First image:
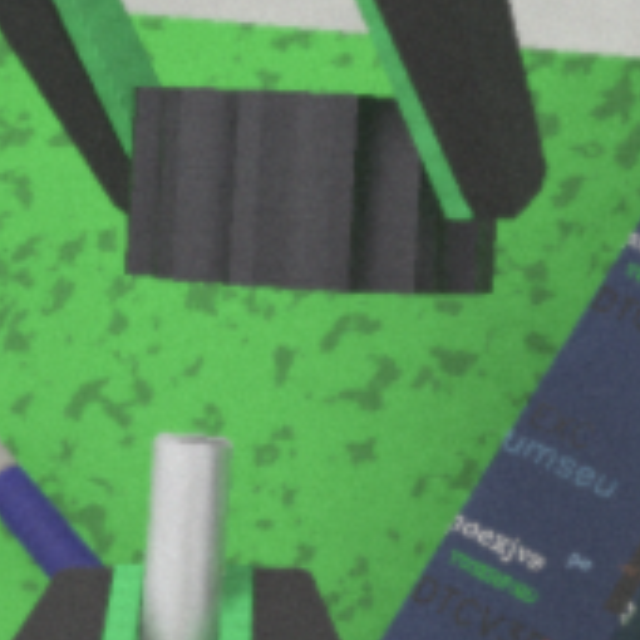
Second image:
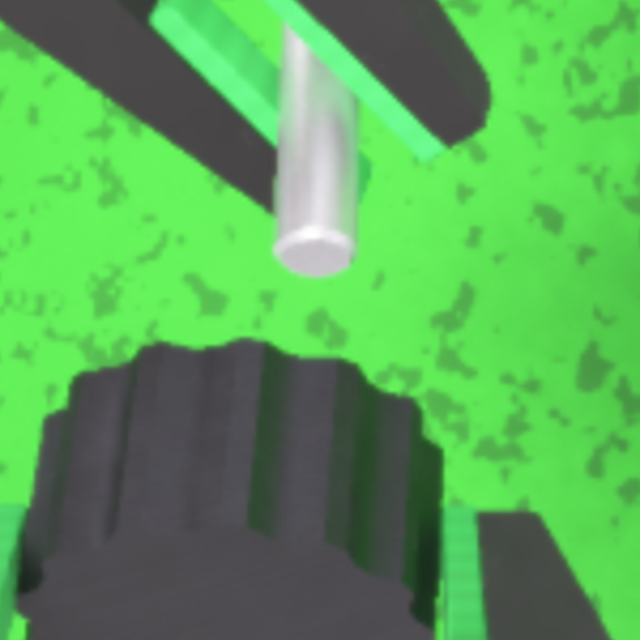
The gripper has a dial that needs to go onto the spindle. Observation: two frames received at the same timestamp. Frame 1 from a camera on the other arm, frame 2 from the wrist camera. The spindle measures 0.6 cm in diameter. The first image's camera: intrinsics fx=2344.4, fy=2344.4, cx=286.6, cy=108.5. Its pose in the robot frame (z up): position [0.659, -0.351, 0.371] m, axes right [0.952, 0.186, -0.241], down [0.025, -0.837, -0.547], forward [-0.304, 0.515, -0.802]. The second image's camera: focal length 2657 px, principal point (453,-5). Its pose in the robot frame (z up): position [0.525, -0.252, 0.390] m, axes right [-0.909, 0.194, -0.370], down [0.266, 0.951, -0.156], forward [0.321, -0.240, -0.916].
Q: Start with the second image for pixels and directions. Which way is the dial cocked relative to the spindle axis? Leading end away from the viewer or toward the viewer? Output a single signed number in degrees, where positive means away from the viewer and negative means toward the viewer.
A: 4

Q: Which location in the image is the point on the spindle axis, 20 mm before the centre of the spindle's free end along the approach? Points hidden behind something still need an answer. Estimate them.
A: (310,513)

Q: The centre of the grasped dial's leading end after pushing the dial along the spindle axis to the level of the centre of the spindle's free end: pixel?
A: (249,303)

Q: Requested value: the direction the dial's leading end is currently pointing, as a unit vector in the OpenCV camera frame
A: [0.04, -0.74, 0.67]

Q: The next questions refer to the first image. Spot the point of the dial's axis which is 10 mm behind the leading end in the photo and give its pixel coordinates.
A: (314,151)

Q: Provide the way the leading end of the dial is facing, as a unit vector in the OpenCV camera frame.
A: [-0.05, 1.00, -0.03]

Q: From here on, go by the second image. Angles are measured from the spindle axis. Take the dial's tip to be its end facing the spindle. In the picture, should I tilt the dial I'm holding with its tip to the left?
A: Yes

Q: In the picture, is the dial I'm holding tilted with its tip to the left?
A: No

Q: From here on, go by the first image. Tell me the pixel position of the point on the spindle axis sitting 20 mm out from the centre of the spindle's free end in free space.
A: (211,171)

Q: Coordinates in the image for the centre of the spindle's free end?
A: (193,435)

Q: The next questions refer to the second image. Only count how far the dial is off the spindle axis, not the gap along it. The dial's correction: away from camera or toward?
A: Toward the camera.

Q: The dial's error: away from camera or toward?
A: Away from the camera.

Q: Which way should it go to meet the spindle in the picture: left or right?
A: Right

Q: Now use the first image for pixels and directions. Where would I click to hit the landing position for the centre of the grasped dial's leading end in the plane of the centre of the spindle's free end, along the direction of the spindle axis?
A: (298,442)

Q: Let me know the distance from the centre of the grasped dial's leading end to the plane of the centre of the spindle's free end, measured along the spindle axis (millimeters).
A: 12 mm

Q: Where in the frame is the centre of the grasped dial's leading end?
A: (307,282)

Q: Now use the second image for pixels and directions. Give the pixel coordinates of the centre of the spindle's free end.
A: (315,258)

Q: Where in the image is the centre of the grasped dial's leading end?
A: (243,451)

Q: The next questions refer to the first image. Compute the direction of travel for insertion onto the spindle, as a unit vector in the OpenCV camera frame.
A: [-0.06, 0.99, -0.11]
